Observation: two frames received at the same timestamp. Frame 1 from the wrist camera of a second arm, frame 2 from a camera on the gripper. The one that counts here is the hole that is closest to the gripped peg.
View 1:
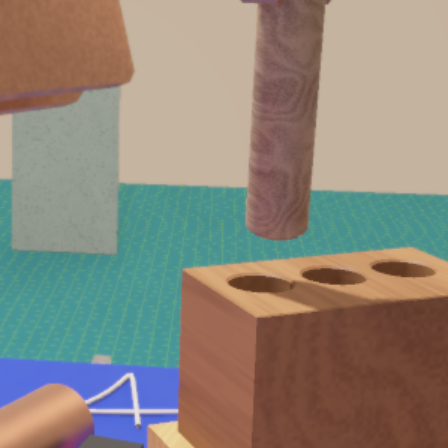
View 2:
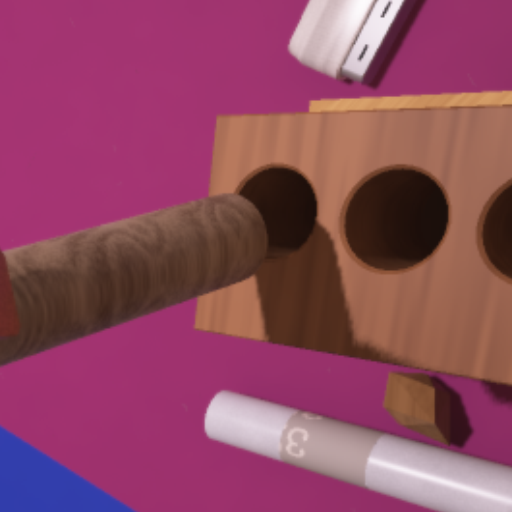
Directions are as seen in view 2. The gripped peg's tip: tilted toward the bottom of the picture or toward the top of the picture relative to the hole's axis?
up
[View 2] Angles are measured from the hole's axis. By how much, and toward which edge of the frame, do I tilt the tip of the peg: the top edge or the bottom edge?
9.5° toward the bottom edge
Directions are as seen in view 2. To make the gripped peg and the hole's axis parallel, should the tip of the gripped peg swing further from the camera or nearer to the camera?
further
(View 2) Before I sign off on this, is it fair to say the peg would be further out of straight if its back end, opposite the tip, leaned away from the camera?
Yes
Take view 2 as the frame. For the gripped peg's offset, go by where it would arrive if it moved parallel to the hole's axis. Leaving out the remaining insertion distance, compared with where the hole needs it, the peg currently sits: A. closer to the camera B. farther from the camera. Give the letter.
A
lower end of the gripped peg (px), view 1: (276, 229)
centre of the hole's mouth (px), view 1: (260, 282)
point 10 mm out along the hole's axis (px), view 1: (262, 247)
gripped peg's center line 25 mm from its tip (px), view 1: (282, 142)
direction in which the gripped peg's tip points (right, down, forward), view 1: [0.01, 0.93, 0.38]
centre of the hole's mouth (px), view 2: (271, 213)
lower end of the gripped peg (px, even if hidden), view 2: (232, 237)
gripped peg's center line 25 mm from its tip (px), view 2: (139, 265)
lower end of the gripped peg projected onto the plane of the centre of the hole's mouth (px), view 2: (277, 235)
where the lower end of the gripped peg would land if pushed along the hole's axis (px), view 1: (273, 286)
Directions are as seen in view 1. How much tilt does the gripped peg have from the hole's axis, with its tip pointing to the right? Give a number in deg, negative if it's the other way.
-1.0
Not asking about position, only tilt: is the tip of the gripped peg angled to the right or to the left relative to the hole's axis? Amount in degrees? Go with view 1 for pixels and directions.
1.0° left
